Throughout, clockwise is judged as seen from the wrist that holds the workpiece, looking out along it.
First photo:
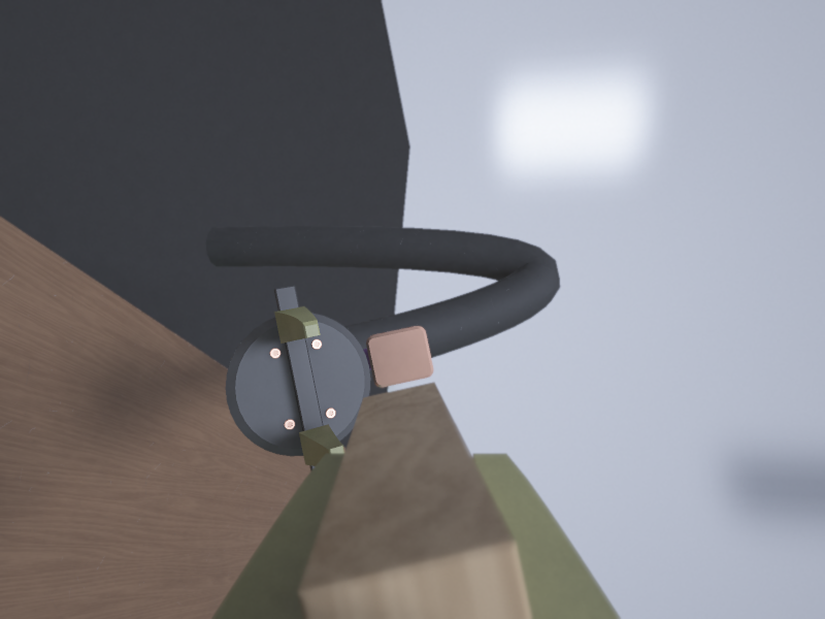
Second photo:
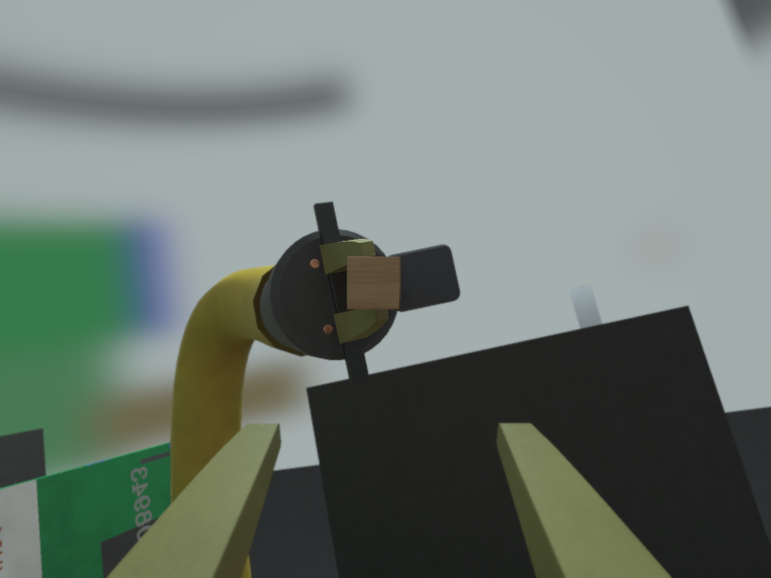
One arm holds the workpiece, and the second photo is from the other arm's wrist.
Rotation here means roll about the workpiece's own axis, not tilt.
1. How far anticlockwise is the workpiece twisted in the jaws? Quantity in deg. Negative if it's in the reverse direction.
12

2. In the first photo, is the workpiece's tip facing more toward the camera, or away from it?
Away

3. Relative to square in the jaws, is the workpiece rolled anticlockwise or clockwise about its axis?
Anticlockwise
